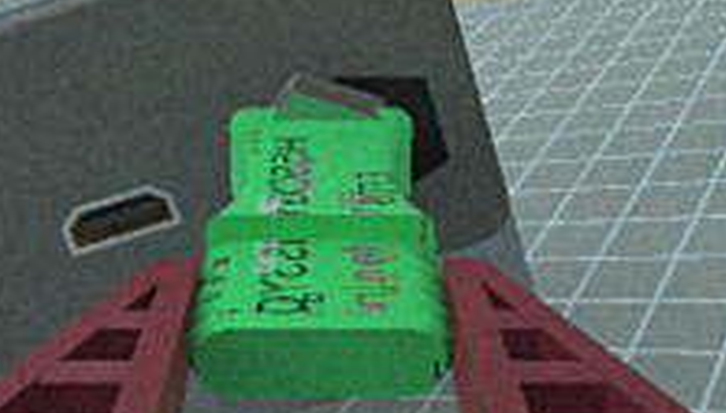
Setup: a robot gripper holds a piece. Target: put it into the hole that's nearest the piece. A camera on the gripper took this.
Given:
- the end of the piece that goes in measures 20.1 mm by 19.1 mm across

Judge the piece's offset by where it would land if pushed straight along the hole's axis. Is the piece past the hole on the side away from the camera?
No
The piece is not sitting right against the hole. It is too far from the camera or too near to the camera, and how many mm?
Too near to the camera, by 2 mm.
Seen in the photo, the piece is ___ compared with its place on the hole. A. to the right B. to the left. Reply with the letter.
B
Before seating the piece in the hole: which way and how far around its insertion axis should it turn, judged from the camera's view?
counterclockwise 18°
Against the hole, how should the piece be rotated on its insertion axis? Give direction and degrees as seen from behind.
Anticlockwise 18°
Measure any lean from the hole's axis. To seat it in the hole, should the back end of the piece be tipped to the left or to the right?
right
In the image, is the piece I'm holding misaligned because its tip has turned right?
Yes
